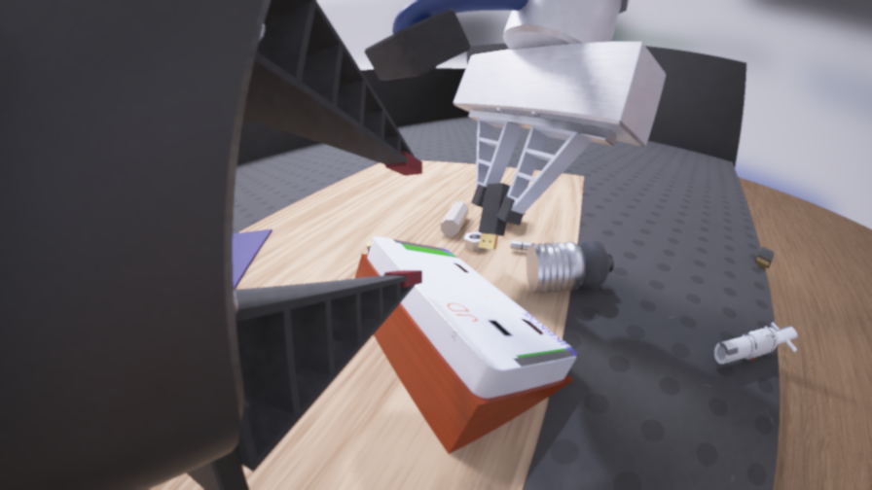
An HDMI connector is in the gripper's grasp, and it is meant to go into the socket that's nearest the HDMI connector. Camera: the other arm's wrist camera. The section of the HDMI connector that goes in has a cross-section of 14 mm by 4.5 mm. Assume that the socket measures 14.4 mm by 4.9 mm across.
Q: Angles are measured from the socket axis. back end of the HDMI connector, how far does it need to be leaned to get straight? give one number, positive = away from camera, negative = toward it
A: -13.9°

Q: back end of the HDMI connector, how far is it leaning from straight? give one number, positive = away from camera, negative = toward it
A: +13.9°

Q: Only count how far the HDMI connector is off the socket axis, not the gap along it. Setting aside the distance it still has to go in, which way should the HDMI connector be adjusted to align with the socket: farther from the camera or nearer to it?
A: Nearer

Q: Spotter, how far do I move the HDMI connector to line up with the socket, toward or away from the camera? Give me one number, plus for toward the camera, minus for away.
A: +4.5 mm

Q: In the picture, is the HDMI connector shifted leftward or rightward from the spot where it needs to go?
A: It's shifted rightward.

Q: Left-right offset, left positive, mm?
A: -11.1 mm

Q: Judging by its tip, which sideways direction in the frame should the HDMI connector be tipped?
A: Left

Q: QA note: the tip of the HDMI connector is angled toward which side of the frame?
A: Right
